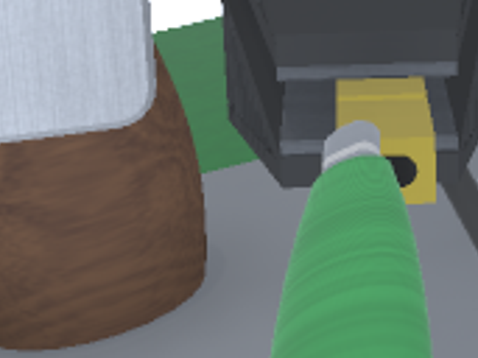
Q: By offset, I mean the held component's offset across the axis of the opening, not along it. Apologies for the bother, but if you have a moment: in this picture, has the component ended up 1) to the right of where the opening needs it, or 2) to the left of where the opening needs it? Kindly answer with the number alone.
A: 2
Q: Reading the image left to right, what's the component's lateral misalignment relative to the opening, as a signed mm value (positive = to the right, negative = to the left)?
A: -3 mm
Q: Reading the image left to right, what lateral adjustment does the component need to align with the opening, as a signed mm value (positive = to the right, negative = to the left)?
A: +3 mm
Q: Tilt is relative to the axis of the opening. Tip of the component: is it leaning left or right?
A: Right.
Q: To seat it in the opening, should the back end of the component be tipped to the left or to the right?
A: right
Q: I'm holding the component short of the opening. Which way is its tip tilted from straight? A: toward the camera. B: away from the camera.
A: A
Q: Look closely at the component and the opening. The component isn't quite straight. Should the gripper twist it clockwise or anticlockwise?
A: clockwise
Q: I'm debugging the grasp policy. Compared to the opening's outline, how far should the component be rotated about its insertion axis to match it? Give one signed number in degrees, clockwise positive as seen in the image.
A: 25°
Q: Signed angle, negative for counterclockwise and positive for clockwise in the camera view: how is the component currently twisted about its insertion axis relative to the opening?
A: -25°
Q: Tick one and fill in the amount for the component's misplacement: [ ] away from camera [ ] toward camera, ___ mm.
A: Toward camera, 5 mm
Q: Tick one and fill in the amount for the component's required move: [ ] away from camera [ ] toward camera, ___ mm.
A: Away from camera, 5 mm
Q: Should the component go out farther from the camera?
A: Yes
